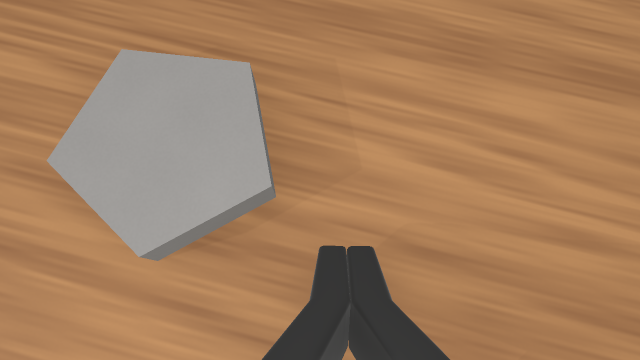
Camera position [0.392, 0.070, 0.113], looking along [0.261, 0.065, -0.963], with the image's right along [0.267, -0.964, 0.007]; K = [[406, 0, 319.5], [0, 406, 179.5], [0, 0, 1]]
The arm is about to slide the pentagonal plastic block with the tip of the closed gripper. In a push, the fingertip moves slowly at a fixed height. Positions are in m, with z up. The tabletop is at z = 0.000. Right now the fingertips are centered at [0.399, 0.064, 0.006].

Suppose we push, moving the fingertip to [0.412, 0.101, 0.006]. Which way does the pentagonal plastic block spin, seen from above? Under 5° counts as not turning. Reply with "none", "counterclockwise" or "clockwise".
none
